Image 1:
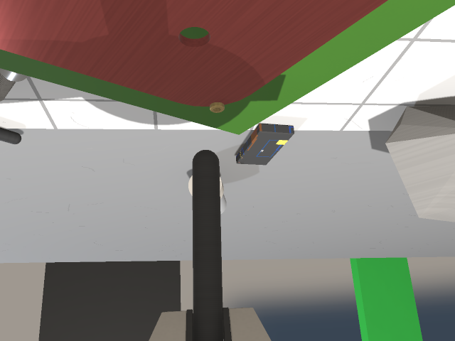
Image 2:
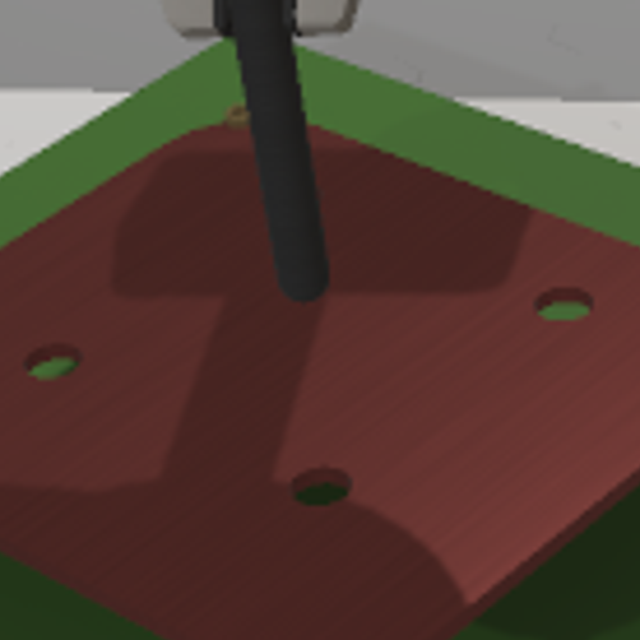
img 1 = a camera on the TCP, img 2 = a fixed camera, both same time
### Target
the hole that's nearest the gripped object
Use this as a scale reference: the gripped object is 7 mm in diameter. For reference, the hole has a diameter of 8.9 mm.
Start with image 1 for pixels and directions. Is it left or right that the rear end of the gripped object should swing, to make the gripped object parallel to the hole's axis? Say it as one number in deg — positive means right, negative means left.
1
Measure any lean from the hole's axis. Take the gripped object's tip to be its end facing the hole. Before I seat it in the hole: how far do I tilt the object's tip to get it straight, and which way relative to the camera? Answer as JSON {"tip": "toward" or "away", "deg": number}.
{"tip": "away", "deg": 5}
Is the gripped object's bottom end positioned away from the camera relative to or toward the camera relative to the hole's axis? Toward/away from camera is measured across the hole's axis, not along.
Away
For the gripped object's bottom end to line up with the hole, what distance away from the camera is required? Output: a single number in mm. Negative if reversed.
-2.9
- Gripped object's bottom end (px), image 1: (205, 150)
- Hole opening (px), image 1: (194, 37)
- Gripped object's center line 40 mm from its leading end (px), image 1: (208, 311)
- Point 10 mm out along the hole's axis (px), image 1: (195, 67)
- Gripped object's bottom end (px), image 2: (307, 296)
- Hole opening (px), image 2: (320, 486)
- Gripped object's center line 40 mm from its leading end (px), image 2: (263, 35)
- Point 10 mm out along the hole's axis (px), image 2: (313, 428)
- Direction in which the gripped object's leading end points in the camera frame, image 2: [0.13, 0.69, 0.71]
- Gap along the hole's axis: 33.4 mm
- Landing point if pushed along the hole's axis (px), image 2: (331, 499)
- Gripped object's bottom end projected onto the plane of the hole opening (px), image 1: (201, 43)
